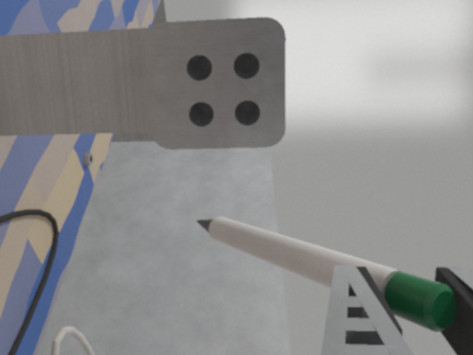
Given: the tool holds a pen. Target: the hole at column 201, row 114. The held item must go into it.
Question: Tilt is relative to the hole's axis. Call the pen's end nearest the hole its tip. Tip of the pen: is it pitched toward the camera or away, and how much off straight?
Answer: Away, 23°

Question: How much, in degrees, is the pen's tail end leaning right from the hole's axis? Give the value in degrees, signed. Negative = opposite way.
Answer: +25

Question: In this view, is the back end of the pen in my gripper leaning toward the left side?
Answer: No

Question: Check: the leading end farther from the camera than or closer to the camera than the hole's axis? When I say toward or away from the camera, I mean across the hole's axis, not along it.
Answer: farther

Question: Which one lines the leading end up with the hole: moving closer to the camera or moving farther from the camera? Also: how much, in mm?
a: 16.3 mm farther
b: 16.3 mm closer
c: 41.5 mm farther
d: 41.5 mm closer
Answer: d

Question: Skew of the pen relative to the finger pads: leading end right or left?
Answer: left
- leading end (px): (197,221)
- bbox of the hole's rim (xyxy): [188, 102, 213, 126]
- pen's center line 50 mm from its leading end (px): (271,247)
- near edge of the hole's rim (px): (205,102)
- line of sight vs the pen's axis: 27 degrees
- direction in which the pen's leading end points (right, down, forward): [-0.42, 0.01, 0.91]

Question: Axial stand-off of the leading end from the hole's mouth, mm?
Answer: Hard to tell when looking along the axis: about 0 to 5 mm. A side view would settle it.
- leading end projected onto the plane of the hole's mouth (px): (197,220)
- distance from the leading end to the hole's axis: 43.1 mm
